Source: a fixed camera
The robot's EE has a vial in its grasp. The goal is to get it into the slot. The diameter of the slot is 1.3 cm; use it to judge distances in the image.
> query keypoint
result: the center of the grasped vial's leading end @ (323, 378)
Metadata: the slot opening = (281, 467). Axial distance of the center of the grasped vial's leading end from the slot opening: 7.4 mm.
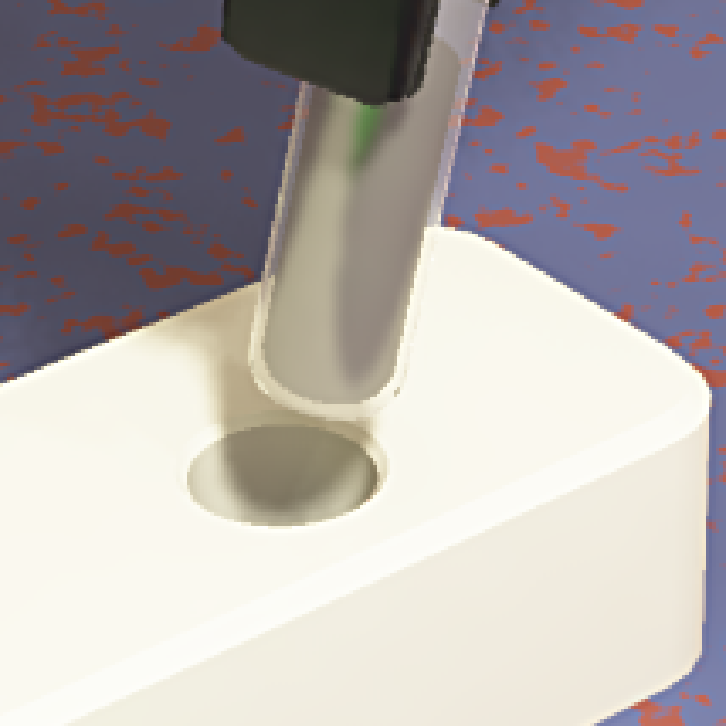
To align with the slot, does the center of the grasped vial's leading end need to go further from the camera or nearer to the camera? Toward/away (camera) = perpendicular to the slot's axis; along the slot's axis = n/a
Further
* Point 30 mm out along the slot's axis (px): (274, 71)
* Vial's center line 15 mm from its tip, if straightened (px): (321, 180)
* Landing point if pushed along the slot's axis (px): (325, 473)
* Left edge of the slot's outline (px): (186, 468)
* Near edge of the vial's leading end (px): (324, 419)
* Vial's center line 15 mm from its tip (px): (363, 188)
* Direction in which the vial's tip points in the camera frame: [-0.18, 0.88, 0.45]
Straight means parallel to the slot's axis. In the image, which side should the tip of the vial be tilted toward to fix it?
Right
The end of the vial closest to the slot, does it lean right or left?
It leans left.
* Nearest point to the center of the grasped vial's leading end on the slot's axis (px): (280, 372)
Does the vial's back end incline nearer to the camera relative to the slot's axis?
Yes
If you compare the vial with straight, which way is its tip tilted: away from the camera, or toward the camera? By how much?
Away from the camera, 3 degrees
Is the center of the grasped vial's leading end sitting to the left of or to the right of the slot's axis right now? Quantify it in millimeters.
3 mm right
